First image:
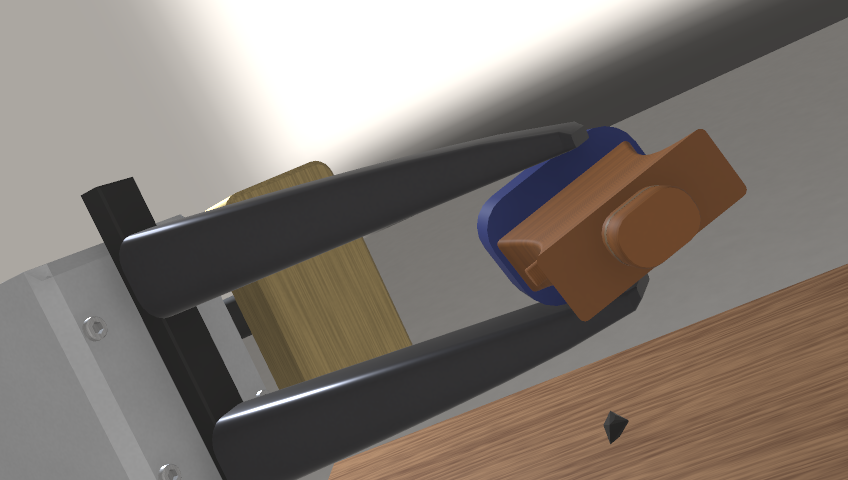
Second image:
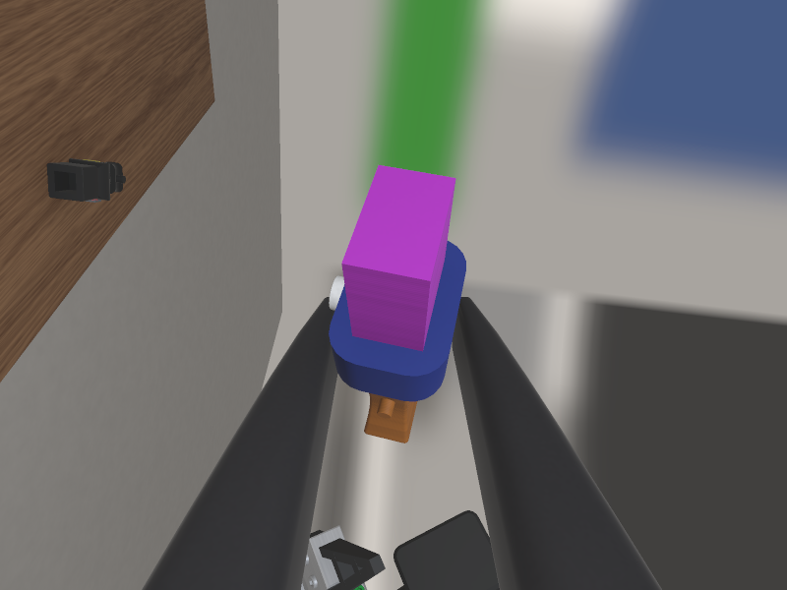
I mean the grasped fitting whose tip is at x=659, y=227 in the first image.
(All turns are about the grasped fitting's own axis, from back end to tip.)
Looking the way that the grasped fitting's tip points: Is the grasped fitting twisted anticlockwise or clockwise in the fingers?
clockwise
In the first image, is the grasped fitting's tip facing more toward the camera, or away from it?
toward
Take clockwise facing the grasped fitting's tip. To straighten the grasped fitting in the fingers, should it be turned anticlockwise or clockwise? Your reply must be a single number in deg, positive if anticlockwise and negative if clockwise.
-14
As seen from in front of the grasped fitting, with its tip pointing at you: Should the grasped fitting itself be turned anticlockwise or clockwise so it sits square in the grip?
clockwise
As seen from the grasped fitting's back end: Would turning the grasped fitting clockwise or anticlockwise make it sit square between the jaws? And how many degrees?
anticlockwise, 14°
